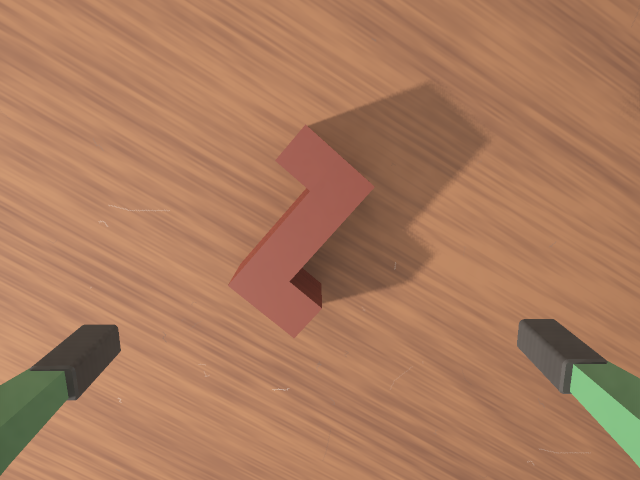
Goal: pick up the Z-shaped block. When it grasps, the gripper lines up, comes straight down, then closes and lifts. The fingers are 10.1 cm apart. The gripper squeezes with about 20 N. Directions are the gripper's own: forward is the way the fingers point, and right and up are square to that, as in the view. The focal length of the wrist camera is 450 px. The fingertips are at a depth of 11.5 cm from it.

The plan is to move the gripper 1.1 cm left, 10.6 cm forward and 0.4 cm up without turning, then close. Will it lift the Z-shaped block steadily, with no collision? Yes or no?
Yes

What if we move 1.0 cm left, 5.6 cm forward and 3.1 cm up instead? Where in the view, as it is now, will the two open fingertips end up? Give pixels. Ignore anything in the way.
(148, 191) and (429, 187)

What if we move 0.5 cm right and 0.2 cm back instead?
(138, 342) and (540, 337)
